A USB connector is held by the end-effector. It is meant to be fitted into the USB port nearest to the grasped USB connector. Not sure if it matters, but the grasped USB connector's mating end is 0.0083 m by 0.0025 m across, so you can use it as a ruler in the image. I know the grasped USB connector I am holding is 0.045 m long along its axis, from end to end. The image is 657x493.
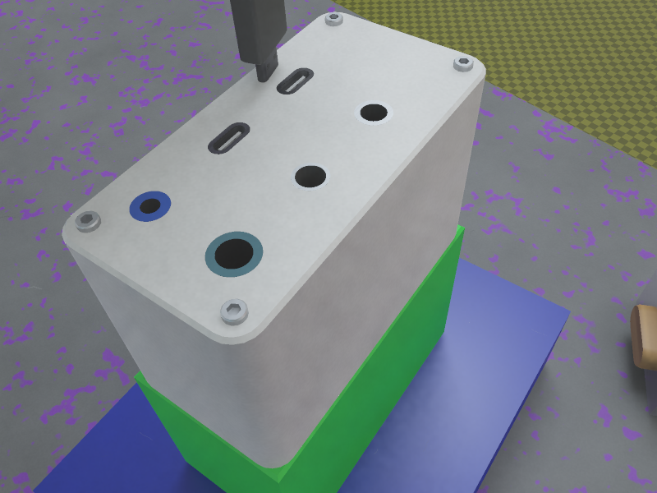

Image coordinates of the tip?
(268, 72)

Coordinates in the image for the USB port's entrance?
(295, 80)

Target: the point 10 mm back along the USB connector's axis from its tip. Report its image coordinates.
(262, 33)

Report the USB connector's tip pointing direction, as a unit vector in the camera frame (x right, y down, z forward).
[0.04, 0.63, 0.77]

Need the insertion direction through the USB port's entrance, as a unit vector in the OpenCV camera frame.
[0.04, 0.63, 0.78]

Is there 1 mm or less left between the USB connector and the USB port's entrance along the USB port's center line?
Yes

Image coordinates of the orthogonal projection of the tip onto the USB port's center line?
(295, 80)

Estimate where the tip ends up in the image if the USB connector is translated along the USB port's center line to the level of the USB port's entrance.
(268, 73)

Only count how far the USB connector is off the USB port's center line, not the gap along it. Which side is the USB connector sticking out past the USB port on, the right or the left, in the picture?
left

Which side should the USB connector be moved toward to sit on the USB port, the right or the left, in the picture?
right

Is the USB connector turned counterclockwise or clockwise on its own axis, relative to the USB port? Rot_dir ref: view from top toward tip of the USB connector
Counterclockwise

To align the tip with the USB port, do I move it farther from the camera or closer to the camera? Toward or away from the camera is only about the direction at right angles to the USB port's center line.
Closer

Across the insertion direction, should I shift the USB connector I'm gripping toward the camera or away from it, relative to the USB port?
I should shift it toward the camera.
